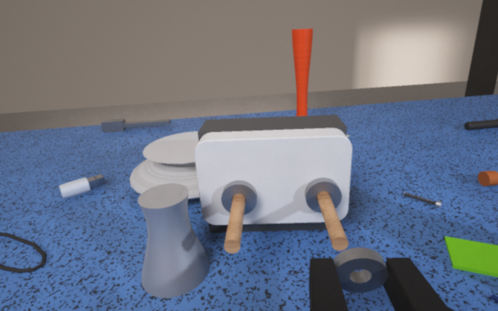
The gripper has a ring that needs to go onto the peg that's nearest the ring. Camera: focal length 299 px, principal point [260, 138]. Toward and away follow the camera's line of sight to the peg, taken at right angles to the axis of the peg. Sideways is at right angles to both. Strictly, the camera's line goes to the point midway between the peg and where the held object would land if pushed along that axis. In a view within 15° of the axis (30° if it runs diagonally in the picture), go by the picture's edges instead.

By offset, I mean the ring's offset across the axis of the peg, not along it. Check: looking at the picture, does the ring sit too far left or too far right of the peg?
Too far right
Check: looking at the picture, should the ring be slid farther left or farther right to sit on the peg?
Farther left
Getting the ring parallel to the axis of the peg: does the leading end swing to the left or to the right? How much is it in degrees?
6° left
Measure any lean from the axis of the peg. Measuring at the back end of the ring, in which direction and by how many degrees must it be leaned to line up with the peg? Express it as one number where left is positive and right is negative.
-6°
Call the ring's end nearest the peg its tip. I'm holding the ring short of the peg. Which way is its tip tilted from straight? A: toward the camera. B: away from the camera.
A
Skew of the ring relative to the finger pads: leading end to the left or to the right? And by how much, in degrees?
3° right
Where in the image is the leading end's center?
[357, 264]
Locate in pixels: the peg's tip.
[340, 244]
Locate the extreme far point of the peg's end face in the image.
[342, 250]
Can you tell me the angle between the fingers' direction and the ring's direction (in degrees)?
10
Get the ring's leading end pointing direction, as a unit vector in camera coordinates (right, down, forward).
[0.06, -0.48, 0.87]
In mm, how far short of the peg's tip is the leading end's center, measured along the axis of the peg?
13 mm
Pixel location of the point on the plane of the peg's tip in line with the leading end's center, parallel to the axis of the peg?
[348, 241]
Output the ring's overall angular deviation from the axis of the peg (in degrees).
10
